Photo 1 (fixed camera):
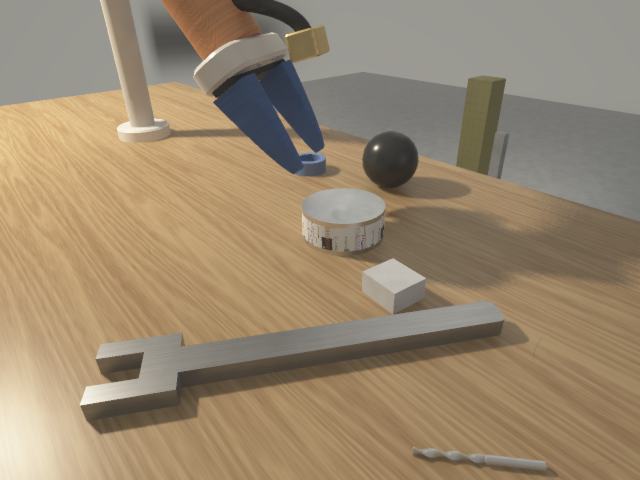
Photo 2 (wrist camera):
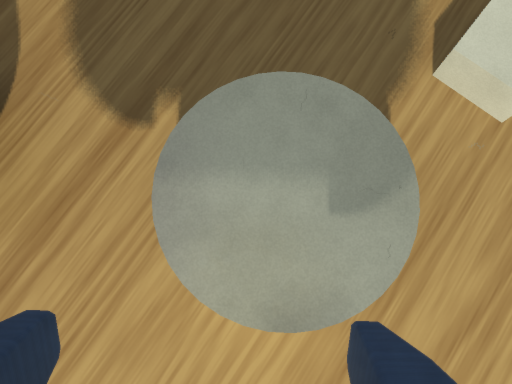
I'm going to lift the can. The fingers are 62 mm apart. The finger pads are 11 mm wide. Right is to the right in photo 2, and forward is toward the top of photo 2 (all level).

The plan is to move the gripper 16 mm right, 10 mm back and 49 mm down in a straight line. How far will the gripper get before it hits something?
All the way
